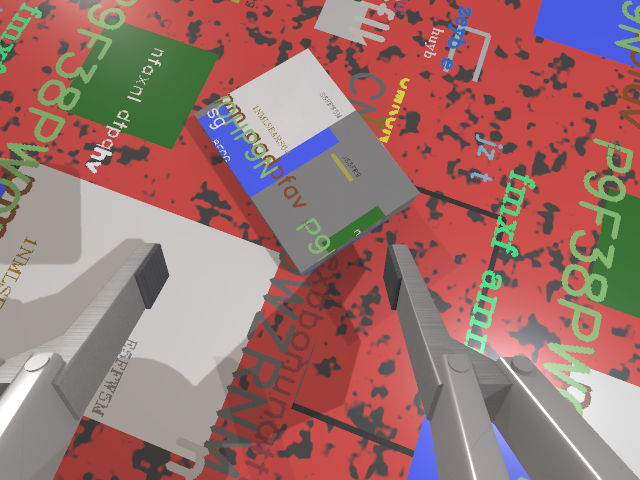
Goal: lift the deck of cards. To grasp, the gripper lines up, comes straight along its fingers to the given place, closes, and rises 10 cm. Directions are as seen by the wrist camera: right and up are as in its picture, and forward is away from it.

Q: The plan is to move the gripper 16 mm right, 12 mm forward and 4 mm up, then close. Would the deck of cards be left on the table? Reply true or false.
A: true

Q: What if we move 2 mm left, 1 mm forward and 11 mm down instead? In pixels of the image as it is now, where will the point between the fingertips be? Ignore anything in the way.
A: (269, 288)

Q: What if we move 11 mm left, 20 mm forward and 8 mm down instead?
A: (257, 276)
